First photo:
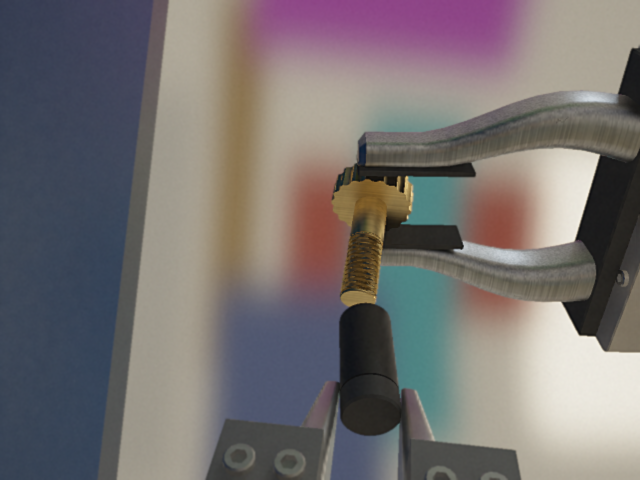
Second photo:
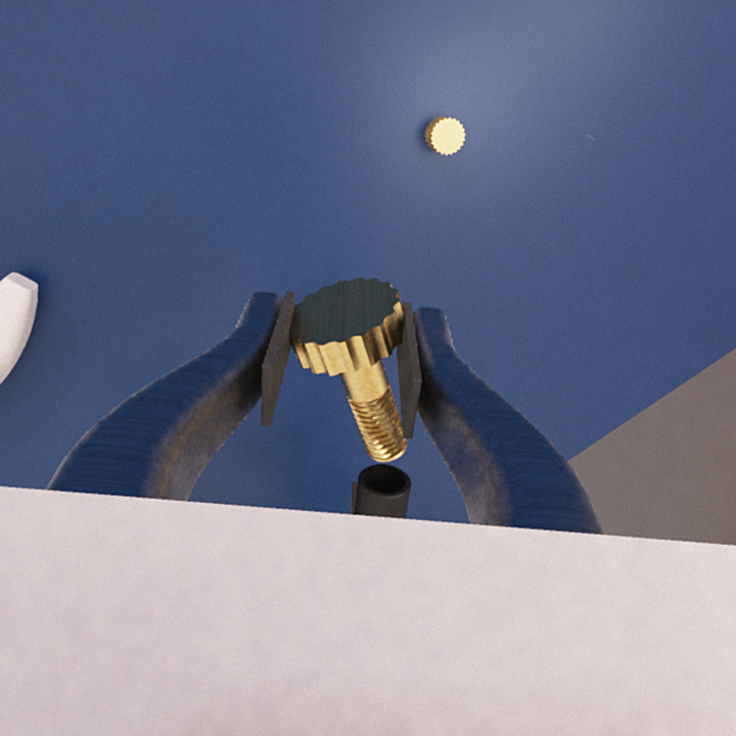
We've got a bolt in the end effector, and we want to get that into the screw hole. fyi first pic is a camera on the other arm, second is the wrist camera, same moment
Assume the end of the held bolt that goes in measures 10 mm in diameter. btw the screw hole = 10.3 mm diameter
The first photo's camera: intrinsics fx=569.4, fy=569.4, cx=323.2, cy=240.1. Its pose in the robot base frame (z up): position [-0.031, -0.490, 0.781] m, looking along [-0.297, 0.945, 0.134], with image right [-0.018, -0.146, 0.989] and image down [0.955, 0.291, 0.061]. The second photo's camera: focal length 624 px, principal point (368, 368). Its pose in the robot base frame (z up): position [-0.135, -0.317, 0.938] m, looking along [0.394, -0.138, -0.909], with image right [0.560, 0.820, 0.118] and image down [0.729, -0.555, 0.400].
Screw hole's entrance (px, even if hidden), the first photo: (364, 321)
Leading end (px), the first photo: (357, 300)
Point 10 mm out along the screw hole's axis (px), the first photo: (363, 296)
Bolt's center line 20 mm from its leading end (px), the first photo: (366, 240)
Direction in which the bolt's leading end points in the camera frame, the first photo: [-0.16, 0.79, -0.59]
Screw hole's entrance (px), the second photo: (384, 479)
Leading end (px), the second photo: (387, 447)
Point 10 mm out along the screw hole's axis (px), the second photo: (389, 446)
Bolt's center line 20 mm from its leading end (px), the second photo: (366, 384)
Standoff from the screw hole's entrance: 0.0083 m
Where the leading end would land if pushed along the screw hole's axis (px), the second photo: (383, 475)
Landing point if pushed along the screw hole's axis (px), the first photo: (358, 320)
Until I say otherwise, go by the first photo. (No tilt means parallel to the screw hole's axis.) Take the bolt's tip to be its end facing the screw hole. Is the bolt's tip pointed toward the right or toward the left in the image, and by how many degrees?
Toward the left, 9.8°
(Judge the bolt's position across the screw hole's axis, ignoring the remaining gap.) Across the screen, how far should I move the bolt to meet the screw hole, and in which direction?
1.5 mm to the right
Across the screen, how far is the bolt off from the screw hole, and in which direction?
1.5 mm to the left
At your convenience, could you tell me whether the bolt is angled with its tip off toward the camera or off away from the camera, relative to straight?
Away
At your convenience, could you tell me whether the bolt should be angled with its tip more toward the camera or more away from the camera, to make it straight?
Toward
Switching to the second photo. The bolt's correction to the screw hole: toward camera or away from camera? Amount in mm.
Toward camera, 1.5 mm.
